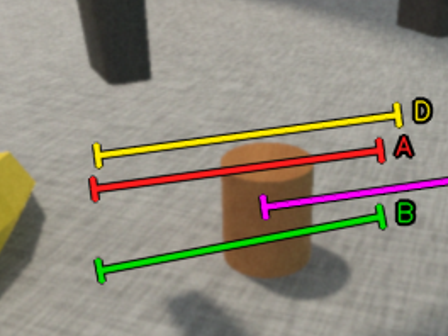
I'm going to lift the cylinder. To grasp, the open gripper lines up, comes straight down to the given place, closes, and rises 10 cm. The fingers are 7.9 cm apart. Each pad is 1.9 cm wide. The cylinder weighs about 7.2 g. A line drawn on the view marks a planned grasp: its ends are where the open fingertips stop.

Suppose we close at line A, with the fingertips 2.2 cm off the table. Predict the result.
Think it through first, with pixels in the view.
Open fingertips: [94, 189] and [380, 150]
Way in: clear.
The fingers overlap it by 0.6 cm from their tips.
Width at the pads: 2.3 cm
Once gripped, the pads press on it about 5° from head-on.
Weight: about 7.2 g
Center of mass: [267, 208], 0.6 cm horizontally from the middle of where it's gripped
The pads can hold that.
Answer: It's held firmly, and lifts cleanly.
